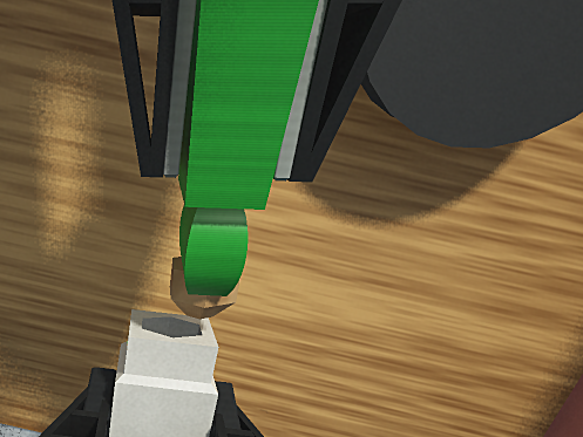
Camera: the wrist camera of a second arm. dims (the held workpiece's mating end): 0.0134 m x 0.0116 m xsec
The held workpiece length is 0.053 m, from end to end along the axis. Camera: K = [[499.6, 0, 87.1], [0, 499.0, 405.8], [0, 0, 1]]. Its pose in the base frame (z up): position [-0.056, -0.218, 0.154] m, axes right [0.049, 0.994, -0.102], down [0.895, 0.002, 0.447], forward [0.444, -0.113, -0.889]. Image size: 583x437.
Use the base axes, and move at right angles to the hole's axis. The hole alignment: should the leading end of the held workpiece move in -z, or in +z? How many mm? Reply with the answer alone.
-z, 3.6 mm

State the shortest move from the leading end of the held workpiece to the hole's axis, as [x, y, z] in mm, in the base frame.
[-0.6, -4.3, -3.6]

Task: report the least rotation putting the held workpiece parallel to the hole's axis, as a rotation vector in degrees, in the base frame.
[-1, -6, -3]
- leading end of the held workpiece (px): [198, 313]
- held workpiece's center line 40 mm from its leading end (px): [235, 56]
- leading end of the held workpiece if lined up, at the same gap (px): [174, 305]
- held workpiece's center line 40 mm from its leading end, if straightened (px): [246, 60]
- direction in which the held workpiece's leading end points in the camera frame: [-0.01, 0.84, 0.55]

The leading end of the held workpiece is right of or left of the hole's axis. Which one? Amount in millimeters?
right, 4.8 mm

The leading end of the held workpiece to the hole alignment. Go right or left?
left

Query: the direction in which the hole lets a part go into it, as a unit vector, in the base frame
[0.99, -0.13, -0.01]

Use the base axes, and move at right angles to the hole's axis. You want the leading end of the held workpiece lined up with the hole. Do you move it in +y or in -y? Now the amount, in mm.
-y, 4.3 mm

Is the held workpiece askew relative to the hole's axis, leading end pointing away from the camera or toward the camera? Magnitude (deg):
away, 6 degrees
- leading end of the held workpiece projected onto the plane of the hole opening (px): [194, 334]

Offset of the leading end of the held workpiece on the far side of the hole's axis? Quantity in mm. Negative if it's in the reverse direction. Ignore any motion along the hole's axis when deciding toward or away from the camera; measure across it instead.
-3.0

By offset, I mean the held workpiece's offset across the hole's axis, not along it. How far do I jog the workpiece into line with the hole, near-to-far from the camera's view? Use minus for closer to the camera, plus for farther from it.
+3.0 mm
